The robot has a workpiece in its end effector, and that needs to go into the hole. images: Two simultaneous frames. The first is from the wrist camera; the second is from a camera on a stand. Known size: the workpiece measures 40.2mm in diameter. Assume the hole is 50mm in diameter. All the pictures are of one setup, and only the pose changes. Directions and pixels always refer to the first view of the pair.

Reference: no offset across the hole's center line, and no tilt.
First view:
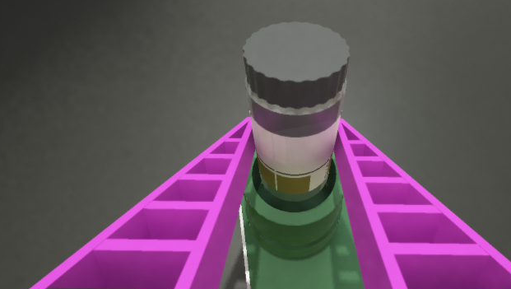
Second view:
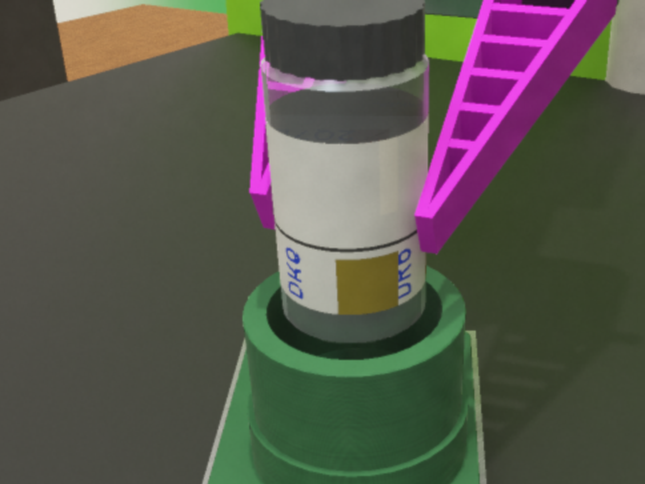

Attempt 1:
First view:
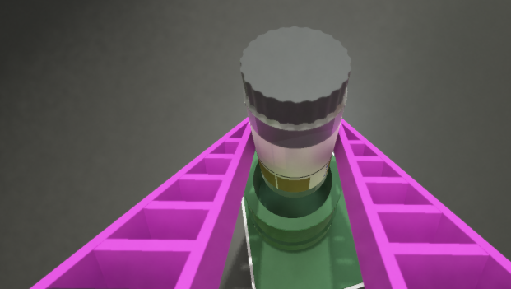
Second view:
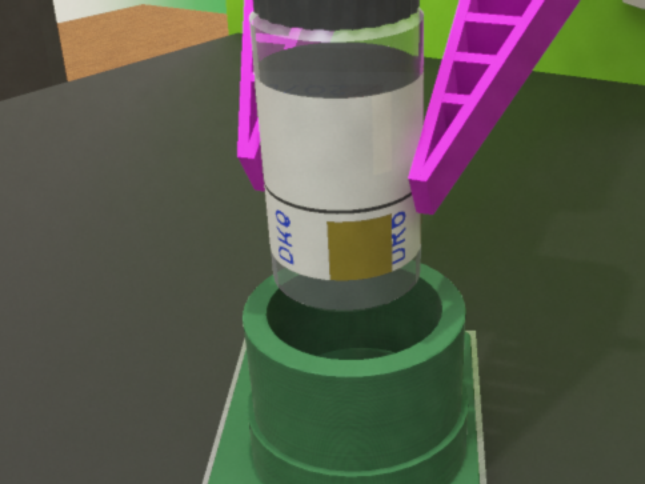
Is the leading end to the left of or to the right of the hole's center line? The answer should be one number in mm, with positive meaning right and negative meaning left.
0.9

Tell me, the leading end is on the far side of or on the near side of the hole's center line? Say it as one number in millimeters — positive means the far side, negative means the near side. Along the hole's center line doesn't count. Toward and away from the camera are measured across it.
2.2

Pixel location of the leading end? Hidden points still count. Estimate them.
(294, 165)

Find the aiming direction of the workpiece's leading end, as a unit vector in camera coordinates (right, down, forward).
[-0.02, 0.62, 0.78]

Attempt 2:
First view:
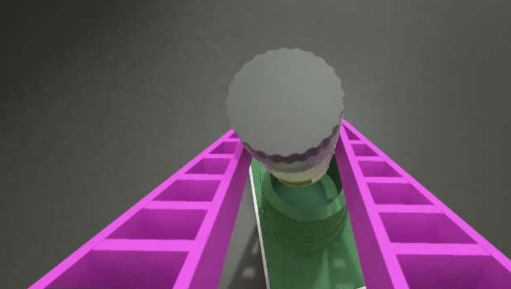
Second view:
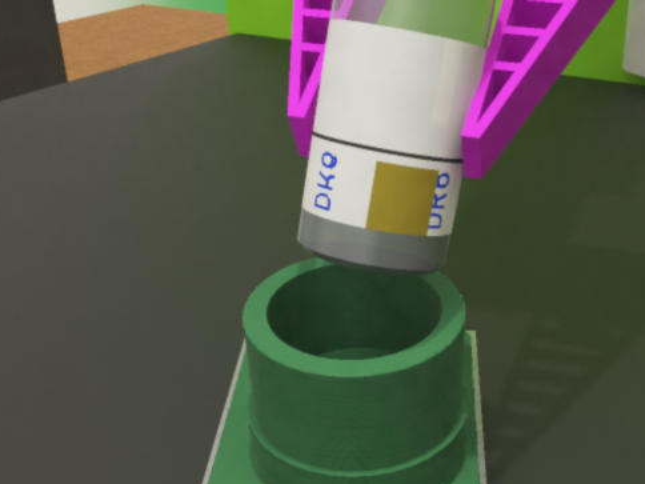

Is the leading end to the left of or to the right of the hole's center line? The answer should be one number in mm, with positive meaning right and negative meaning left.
-6.1

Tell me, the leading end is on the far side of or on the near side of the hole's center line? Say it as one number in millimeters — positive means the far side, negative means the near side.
1.9

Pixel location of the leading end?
(298, 153)

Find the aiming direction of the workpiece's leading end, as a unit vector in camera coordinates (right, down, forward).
[0.06, 0.40, 0.92]
